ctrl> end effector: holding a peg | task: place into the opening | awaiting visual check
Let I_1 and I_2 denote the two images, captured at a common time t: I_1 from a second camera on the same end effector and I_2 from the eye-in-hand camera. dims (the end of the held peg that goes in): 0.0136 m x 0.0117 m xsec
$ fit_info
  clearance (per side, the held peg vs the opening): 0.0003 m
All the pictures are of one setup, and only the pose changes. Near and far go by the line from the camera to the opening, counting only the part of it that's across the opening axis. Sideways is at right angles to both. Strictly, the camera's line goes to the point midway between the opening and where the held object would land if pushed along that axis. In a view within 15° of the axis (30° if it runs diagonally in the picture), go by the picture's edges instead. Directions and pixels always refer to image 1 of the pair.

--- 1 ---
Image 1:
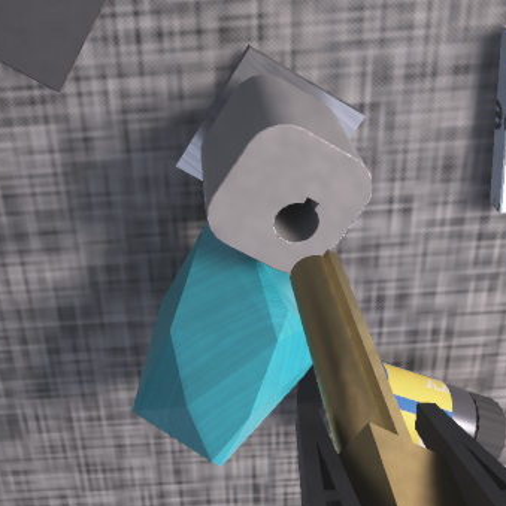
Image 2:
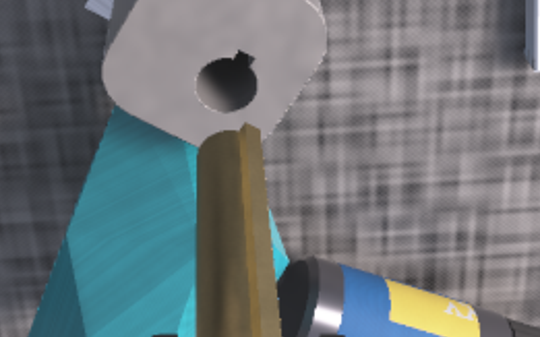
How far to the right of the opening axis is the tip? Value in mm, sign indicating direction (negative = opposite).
0.1
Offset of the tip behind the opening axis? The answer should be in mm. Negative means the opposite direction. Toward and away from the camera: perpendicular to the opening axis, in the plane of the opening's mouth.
-0.2
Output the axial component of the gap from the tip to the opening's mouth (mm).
27.1 mm

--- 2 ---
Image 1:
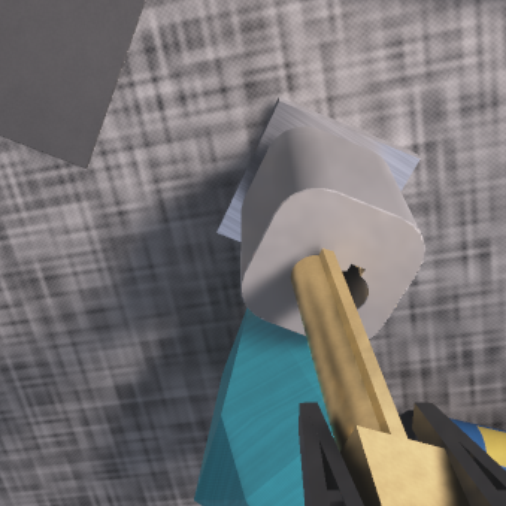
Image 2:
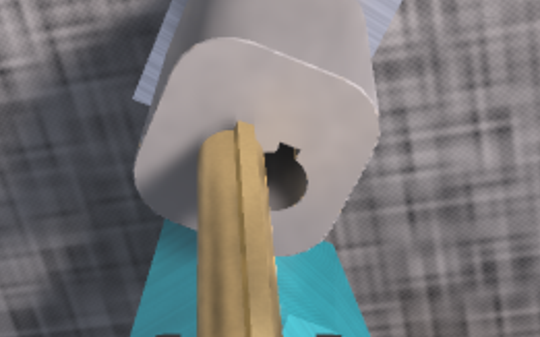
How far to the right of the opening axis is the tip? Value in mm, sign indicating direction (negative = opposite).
-5.8
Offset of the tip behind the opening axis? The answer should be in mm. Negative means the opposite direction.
-7.0
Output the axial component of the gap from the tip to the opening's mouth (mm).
0.7 mm

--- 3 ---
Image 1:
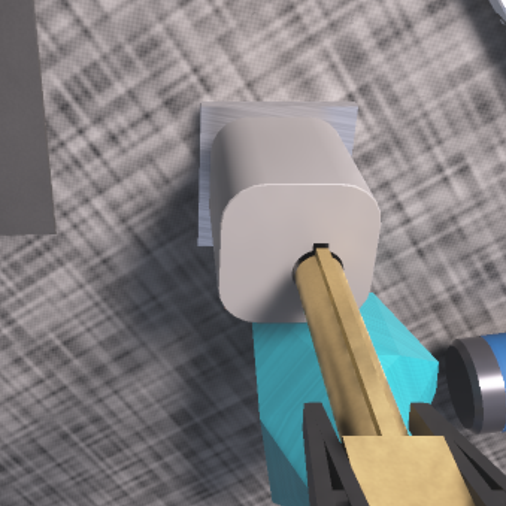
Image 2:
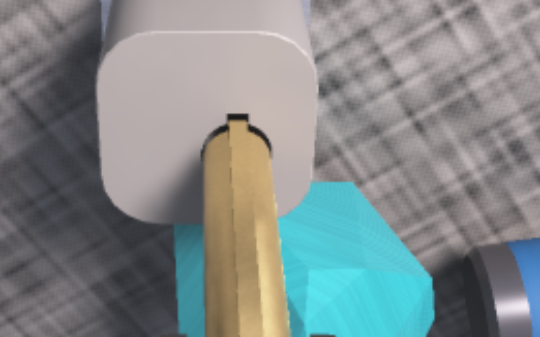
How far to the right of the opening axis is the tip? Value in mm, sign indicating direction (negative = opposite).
0.0
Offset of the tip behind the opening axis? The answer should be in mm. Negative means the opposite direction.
0.0
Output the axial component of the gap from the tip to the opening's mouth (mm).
1.1 mm

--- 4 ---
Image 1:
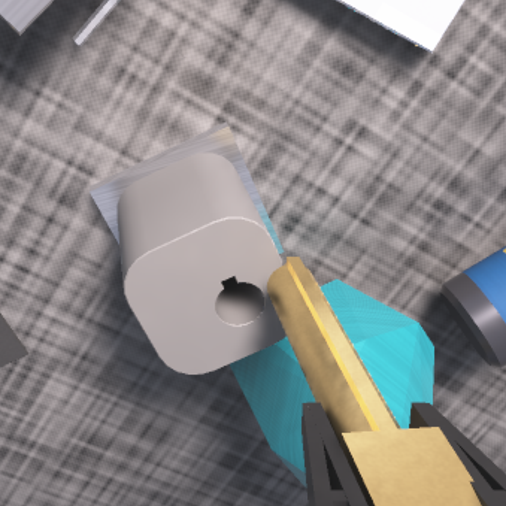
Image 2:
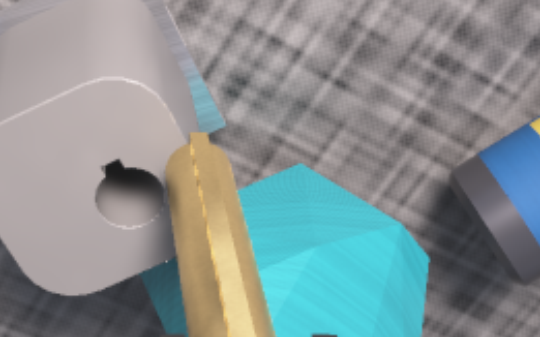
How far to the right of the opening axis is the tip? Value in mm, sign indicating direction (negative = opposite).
13.2
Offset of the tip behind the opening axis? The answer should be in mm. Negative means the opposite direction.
-0.2
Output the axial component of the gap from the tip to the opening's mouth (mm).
0.2 mm

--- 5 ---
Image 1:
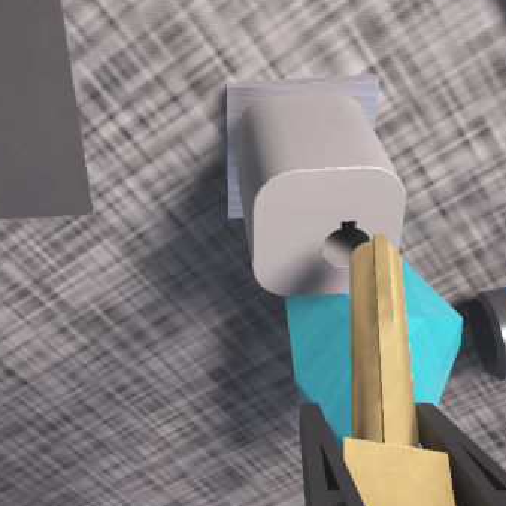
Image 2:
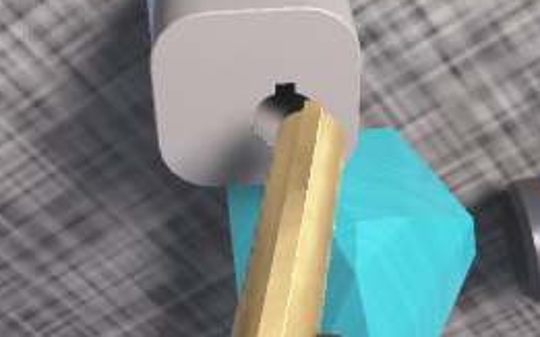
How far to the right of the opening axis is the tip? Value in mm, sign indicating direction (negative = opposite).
5.5
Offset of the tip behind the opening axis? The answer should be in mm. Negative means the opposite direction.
-4.4
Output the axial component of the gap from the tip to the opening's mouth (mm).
13.7 mm

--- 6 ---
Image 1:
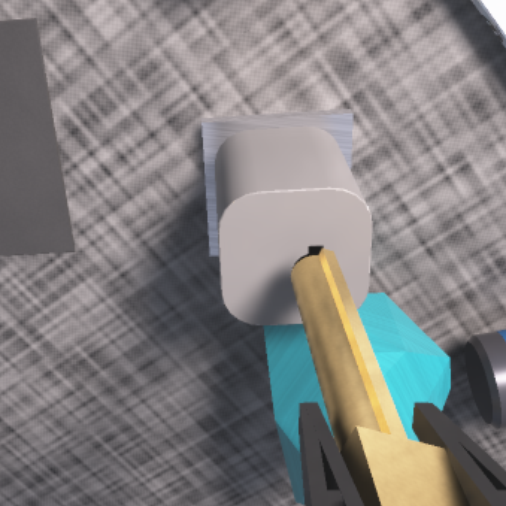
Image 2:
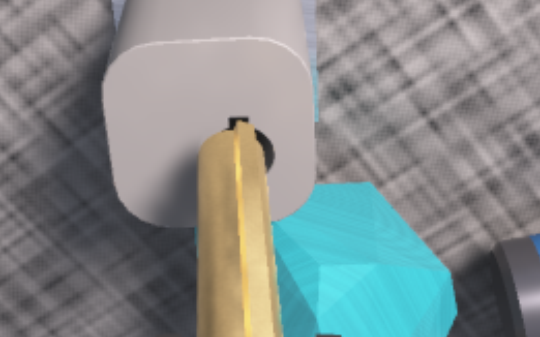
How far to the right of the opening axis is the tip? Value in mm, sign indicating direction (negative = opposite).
-0.4
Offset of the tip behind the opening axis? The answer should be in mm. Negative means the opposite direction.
-4.6
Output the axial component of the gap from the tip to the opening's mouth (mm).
7.5 mm
